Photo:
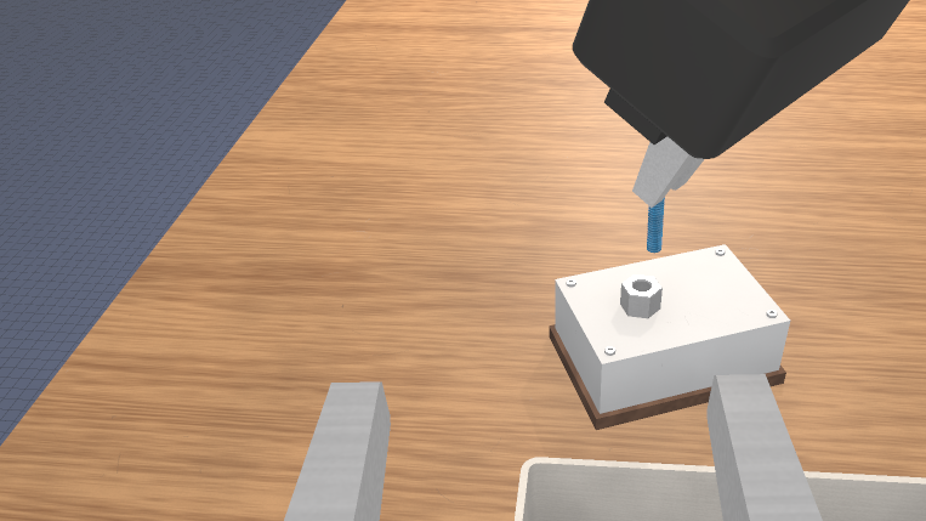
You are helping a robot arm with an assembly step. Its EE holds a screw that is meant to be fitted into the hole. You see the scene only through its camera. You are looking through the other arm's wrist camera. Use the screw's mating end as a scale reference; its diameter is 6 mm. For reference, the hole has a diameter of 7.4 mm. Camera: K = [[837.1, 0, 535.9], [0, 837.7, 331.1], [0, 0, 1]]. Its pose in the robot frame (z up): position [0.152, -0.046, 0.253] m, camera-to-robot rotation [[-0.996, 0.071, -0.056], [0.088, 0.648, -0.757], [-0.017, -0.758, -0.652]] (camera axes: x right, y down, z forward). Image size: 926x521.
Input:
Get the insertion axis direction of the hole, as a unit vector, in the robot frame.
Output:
[0.00, 0.00, -1.00]
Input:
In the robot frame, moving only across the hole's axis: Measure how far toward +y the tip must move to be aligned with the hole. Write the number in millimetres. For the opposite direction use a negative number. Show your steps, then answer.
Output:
Move to the right ≈ -3.5 mm, along [-0.97, 0.24, 0.00]
Move further from the camera ≈ 2.3 mm, along [-0.24, -0.97, 0.00]
y: -3.5 × 0.24 + 2.3 × -0.97 = -3.1 mm
Answer: -3.1
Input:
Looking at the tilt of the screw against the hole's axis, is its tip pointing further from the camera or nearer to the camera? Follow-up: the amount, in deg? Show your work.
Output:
If it were straight, the screw would be seen about 55° from end-on
It's seen about 56° from end-on
Its top leans 56 - 55 = 1° further from the camera, so its tip points nearer to the camera
Answer: Nearer, 1°
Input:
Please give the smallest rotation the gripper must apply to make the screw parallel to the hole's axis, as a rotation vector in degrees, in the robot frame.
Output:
[-1, -1, 0]
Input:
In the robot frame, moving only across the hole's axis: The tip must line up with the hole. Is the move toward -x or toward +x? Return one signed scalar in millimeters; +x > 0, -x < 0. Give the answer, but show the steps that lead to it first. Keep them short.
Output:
Move to the right ≈ -3.5 mm, along [-0.97, 0.24, 0.00]
Move further from the camera ≈ 2.3 mm, along [-0.24, -0.97, 0.00]
x: -3.5 × -0.97 + 2.3 × -0.24 = 2.8 mm
Answer: +2.8
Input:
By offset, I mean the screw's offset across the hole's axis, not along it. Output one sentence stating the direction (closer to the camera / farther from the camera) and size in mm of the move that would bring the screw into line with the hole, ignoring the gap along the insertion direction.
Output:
Move it 2.3 mm farther from the camera.
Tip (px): (654, 249)
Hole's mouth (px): (641, 285)
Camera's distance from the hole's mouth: 34.3 cm
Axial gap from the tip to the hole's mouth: 19.8 mm
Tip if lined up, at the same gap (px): (645, 245)
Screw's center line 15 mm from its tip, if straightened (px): (657, 216)
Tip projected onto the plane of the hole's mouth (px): (650, 289)
